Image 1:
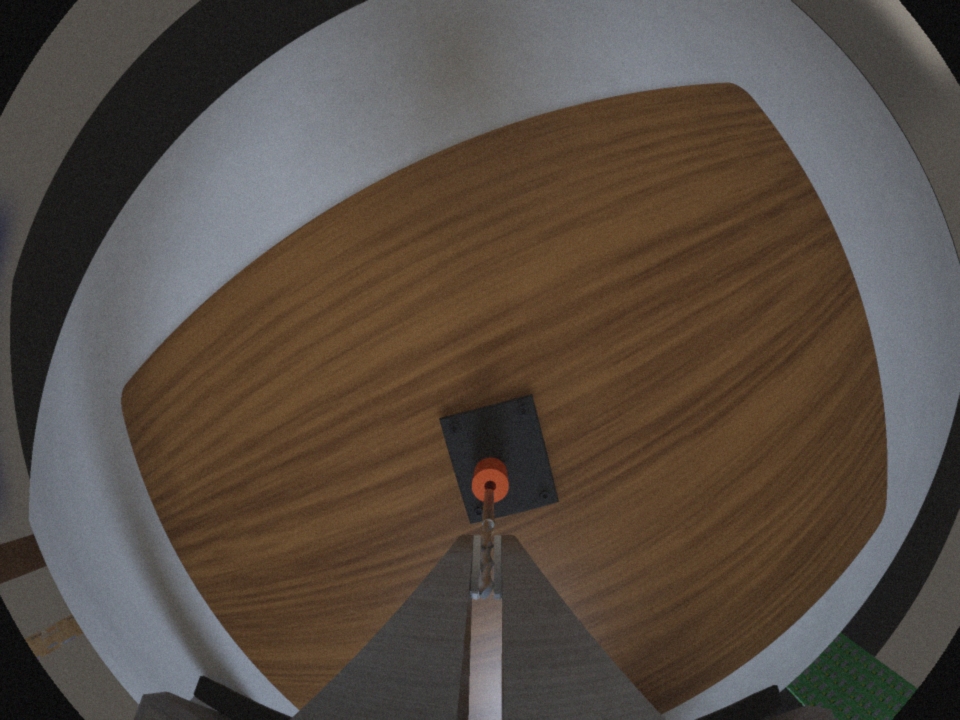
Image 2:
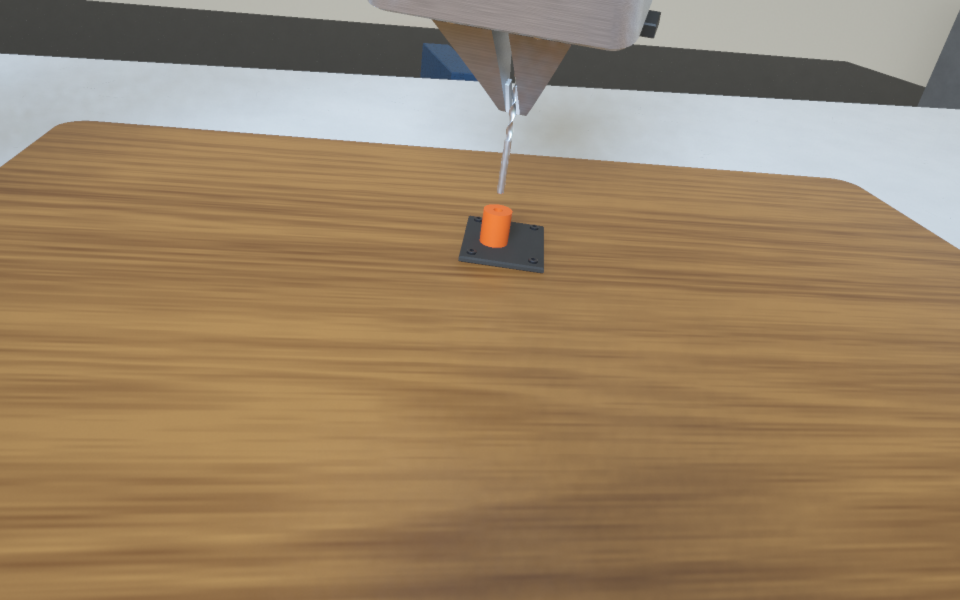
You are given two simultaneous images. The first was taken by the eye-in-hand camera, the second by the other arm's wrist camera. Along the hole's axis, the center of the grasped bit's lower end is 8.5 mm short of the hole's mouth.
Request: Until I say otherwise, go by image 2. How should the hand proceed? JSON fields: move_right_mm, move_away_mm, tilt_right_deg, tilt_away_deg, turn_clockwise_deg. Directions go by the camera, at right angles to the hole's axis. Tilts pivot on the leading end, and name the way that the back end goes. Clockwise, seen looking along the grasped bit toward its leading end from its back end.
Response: {"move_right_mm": 0.2, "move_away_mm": -0.5, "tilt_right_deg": 0, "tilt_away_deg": 0, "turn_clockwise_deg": 0}
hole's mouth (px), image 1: (490, 486)
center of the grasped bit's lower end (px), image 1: (489, 492)
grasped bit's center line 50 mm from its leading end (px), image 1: (486, 571)
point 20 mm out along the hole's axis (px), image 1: (489, 506)
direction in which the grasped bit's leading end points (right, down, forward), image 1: [0.01, 0.04, 1.00]
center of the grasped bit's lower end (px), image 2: (500, 193)
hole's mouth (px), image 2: (498, 210)
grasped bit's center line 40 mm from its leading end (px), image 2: (512, 109)
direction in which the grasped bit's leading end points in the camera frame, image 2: [-0.13, 0.86, 0.50]
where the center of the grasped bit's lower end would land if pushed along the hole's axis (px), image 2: (497, 209)
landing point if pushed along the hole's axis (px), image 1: (489, 485)
